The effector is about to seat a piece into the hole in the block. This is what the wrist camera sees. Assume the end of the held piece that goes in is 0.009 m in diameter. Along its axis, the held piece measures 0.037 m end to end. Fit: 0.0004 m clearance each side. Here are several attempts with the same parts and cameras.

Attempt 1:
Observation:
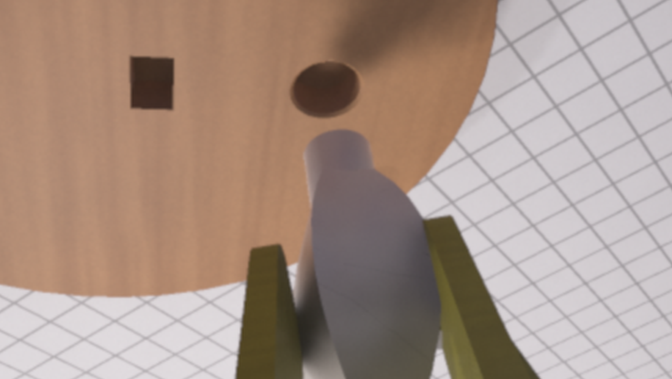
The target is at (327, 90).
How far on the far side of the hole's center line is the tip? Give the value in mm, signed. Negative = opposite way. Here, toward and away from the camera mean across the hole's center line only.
+2

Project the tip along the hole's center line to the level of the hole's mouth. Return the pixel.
(328, 98)

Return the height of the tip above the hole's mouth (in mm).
11 mm

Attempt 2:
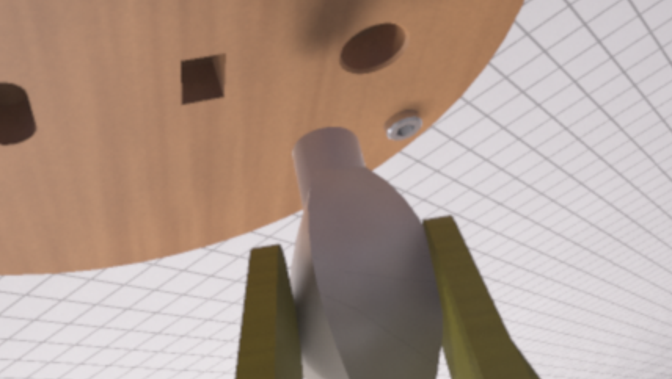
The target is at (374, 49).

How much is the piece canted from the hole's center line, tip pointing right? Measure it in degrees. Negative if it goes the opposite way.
+7

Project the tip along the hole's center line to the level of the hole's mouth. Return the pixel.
(299, 81)

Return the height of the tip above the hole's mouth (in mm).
11 mm

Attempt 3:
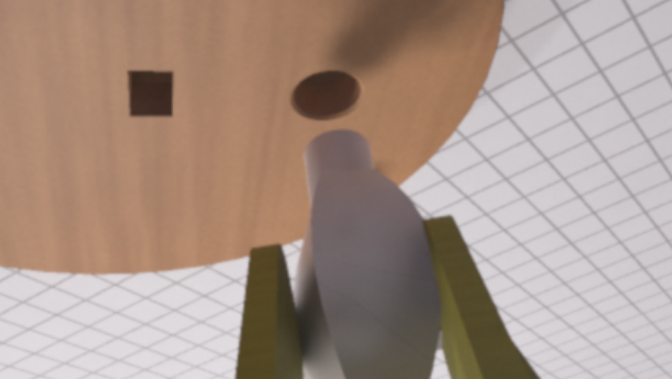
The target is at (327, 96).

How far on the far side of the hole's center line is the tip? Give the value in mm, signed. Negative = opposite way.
0

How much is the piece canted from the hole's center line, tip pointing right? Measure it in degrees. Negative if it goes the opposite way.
0

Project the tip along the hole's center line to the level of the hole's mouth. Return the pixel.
(328, 96)

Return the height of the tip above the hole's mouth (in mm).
10 mm

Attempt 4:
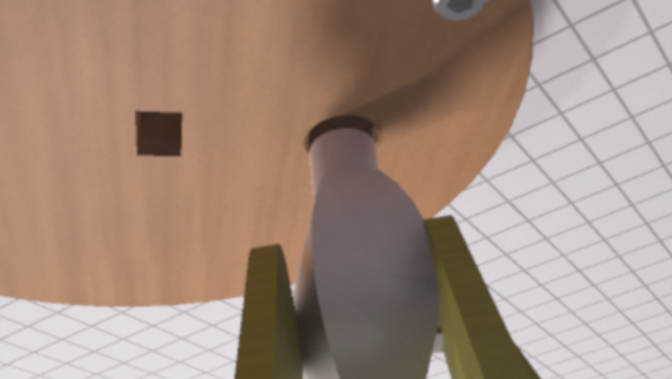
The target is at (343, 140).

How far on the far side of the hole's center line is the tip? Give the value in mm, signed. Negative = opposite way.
0

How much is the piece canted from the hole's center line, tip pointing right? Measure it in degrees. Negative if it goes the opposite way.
0

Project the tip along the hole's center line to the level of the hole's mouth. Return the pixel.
(341, 140)

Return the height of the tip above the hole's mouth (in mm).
1 mm

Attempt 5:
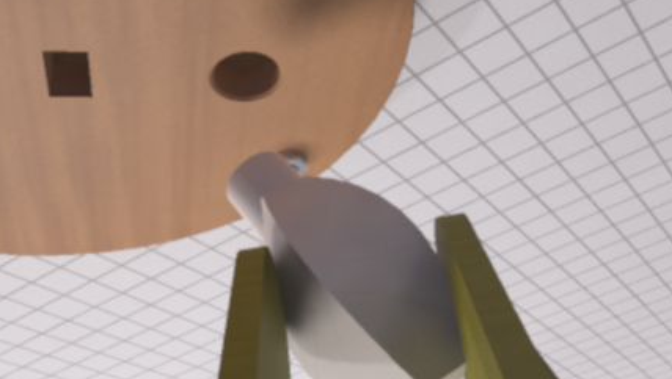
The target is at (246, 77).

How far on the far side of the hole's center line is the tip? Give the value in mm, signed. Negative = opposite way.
+2

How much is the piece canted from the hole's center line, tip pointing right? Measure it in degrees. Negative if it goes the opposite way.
-28

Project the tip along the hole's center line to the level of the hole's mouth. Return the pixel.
(247, 84)

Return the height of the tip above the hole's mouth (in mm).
16 mm

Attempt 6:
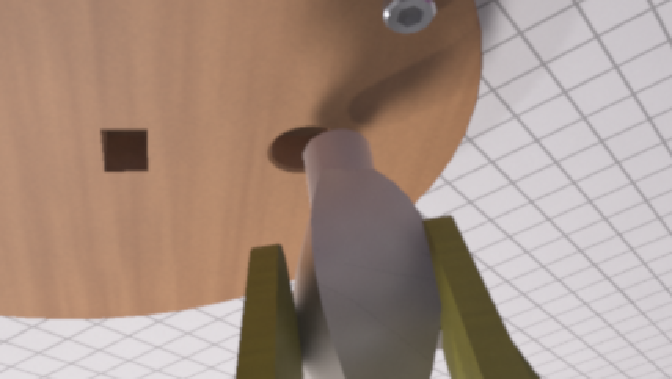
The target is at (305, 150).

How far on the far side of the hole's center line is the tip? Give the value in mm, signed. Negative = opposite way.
-4

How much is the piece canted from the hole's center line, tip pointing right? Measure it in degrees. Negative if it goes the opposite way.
0

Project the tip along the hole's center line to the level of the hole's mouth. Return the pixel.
(333, 129)

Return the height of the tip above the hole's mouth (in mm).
3 mm

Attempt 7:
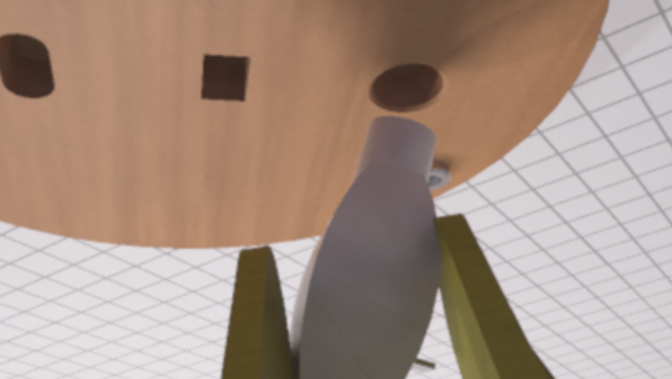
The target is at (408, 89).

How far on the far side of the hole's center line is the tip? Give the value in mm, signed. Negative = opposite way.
-1

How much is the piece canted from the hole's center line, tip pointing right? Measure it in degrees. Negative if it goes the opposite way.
+21

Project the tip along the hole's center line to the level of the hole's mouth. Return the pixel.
(397, 86)

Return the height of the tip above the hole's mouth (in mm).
7 mm
